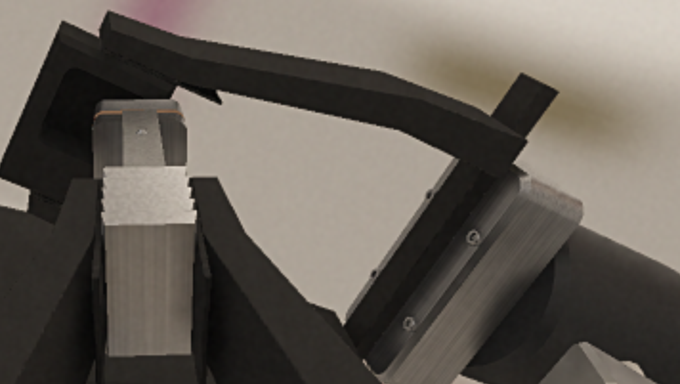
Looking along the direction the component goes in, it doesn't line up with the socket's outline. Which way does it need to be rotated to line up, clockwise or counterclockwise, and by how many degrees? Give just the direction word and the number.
clockwise 26
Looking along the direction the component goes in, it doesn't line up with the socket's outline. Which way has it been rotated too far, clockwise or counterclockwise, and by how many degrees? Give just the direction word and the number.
counterclockwise 26
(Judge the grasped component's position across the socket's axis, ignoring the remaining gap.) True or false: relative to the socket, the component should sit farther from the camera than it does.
False
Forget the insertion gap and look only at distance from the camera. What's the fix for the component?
Move it toward the camera.
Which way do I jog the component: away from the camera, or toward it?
toward
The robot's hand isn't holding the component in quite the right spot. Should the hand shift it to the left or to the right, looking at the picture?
It should shift it to the left.
